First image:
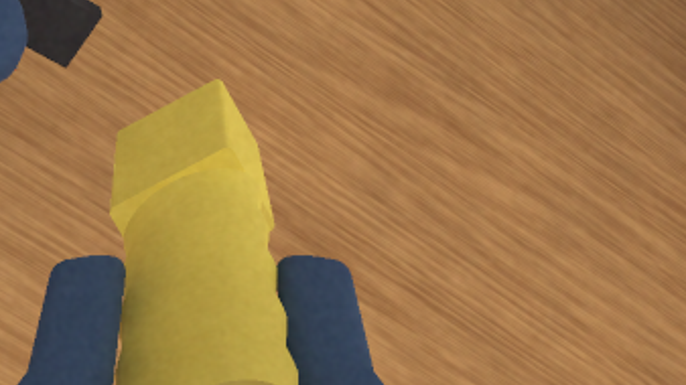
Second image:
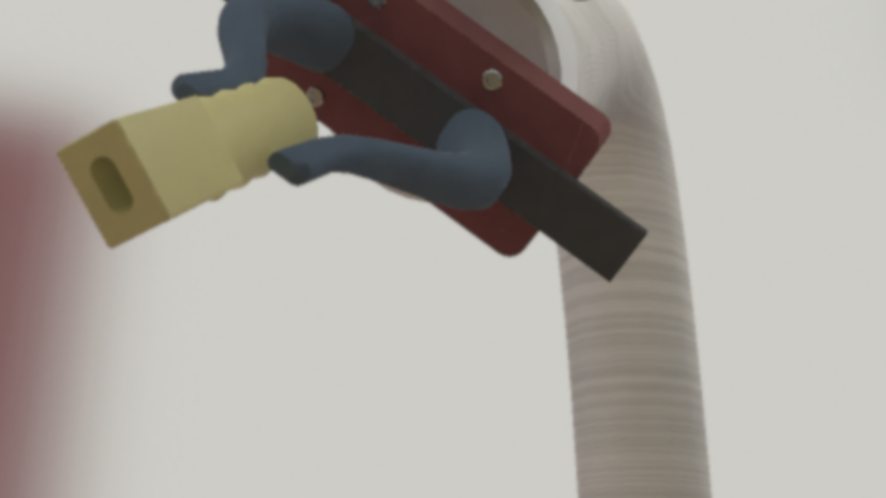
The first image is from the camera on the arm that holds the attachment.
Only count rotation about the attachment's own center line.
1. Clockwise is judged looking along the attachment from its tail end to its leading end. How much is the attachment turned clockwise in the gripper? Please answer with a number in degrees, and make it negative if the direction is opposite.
-28.6
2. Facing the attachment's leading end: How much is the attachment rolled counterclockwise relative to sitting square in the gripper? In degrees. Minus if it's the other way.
-28.6
